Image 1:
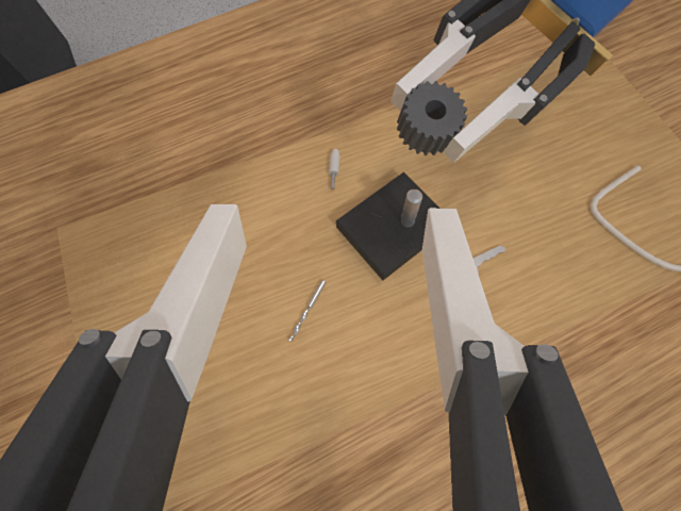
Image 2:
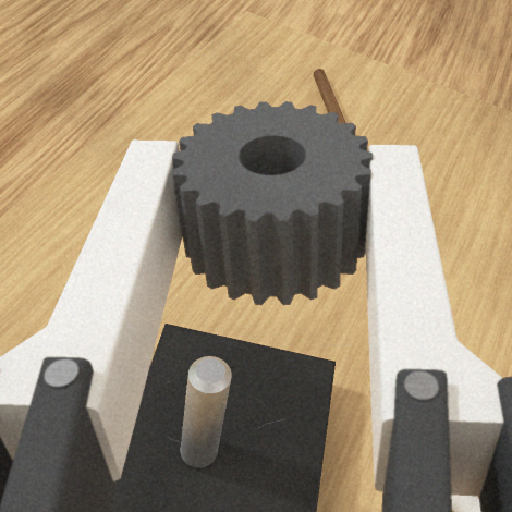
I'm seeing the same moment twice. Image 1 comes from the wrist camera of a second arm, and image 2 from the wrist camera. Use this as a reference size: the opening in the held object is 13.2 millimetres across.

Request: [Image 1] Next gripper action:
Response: Swing the held object's rear end 8° left and 7° away from the camera, pivoting on its leading end. Move the held object 4.9 mm right and 11.7 mm toward the camera. Then push it straight on.

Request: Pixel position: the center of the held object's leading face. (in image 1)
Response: (426, 128)

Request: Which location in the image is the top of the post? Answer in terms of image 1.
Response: (414, 194)

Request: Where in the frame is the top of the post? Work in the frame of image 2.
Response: (210, 370)

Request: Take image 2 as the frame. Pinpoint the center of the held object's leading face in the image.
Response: (275, 237)

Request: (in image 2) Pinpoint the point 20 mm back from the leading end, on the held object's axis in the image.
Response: (272, 163)

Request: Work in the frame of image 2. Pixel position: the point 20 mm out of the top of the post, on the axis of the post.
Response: (216, 329)

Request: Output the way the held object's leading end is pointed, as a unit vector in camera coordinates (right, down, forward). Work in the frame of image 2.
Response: [0.01, 0.75, 0.66]

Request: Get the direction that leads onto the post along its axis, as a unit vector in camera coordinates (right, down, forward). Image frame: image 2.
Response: [-0.16, 0.71, 0.69]

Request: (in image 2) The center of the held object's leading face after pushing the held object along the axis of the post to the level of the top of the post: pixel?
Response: (241, 399)

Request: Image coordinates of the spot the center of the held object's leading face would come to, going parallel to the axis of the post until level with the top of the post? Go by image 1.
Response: (412, 181)
